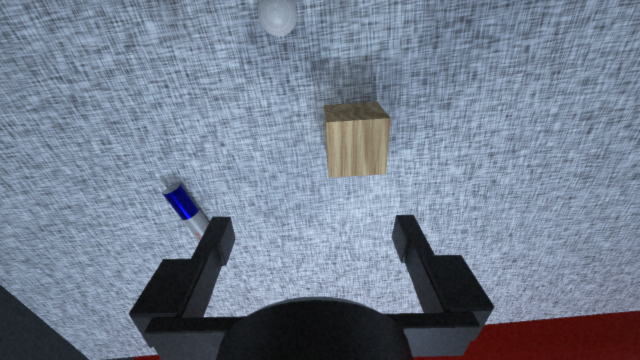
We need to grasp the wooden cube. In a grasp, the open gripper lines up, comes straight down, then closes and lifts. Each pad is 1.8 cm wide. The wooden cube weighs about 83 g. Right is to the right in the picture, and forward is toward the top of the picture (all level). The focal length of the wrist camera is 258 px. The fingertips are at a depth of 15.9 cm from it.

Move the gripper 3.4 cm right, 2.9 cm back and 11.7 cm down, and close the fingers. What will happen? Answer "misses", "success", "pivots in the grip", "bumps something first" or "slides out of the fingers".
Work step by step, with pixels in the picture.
Open fingertips: [299, 173] and [391, 173]
Their height above the table: 1.4 cm
Way in: clear.
Between the pads: nothing. They close 0.8 cm to the side of it.
Answer: misses

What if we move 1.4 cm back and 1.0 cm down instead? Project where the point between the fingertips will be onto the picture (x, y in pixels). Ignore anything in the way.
[314, 233]

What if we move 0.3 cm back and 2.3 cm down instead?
[314, 207]

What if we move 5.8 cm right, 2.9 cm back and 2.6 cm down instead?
[390, 231]

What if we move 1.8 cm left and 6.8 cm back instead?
[290, 296]

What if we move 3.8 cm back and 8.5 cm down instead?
[314, 198]

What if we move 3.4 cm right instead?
[368, 226]

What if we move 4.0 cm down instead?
[313, 190]

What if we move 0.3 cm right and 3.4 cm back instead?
[319, 264]
